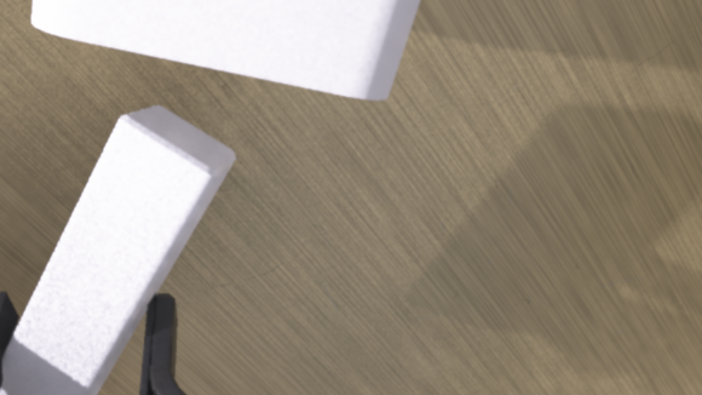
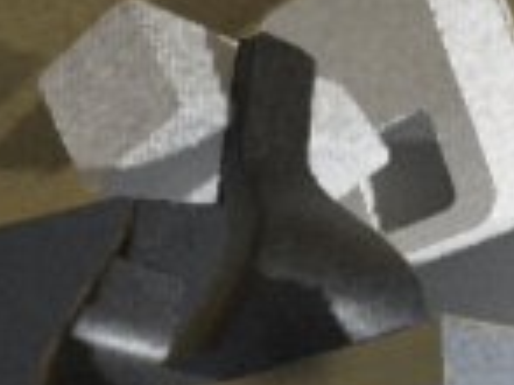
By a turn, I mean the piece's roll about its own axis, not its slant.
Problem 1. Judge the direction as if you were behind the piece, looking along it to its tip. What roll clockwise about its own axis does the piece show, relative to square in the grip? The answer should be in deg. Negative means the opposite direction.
-15
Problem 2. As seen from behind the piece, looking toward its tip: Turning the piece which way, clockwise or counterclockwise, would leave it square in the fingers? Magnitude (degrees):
clockwise, 15 deg
